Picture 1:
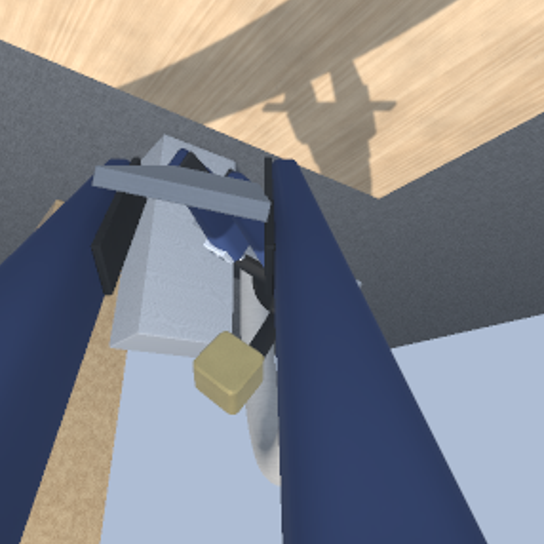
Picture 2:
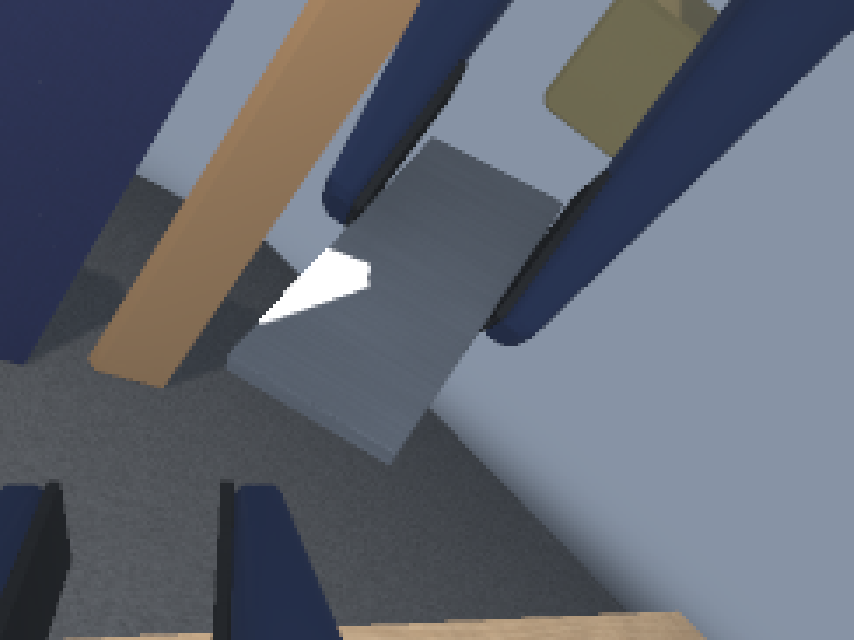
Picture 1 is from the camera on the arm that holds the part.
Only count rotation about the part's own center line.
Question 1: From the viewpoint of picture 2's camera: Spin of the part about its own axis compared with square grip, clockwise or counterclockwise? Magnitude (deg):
12 degrees counterclockwise
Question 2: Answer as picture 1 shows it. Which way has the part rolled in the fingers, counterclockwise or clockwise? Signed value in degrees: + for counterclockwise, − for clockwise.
-12
